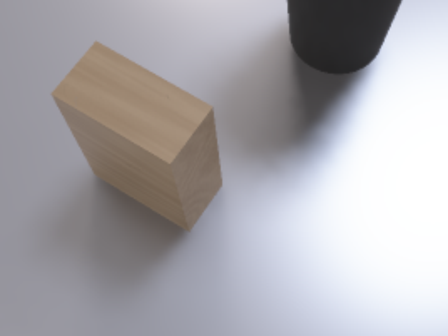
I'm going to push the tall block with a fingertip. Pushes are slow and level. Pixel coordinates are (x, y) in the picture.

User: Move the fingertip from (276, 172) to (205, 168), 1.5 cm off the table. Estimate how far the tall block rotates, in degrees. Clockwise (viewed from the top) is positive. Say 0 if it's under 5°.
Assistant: 0

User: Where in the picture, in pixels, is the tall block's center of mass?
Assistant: (146, 144)

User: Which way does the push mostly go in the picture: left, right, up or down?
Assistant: left
